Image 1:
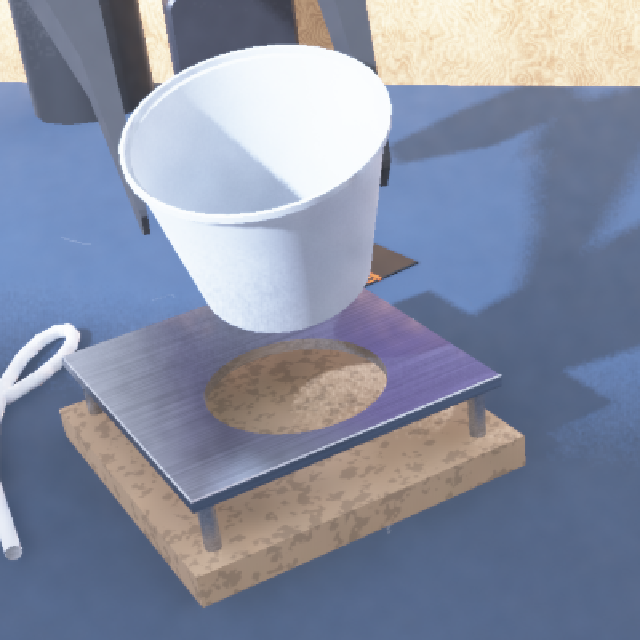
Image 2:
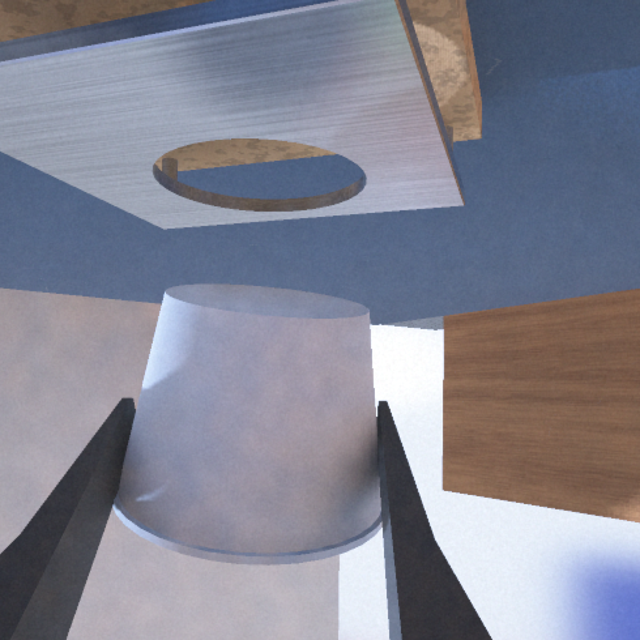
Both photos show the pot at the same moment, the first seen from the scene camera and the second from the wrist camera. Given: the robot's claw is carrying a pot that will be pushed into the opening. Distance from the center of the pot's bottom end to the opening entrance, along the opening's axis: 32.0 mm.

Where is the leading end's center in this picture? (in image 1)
(286, 271)
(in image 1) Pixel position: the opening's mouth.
(295, 383)
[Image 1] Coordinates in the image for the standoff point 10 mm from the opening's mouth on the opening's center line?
(290, 354)
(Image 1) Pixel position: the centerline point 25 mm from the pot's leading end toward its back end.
(271, 204)
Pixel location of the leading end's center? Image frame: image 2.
(269, 299)
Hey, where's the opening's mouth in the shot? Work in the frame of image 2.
(261, 181)
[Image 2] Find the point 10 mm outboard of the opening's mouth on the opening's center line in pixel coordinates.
(260, 219)
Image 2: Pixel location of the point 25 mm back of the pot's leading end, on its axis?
(261, 397)
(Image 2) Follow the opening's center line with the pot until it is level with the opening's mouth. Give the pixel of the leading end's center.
(270, 168)
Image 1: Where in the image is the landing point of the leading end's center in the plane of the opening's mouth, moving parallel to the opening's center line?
(299, 367)
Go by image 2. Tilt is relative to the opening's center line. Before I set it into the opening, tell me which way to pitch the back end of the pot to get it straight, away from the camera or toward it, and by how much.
Toward the camera by 17°
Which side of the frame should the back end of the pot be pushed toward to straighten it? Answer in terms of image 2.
Right
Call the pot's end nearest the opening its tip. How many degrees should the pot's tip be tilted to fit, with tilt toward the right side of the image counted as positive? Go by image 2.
-4°
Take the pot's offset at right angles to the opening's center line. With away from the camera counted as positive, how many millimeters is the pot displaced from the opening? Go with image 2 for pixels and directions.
-9 mm
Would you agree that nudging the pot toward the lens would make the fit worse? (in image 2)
Yes
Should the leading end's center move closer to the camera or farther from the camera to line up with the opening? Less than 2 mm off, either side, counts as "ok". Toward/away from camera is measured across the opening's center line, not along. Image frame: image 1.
closer
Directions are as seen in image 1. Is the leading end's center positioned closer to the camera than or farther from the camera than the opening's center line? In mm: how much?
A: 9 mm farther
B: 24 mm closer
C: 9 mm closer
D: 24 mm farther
A
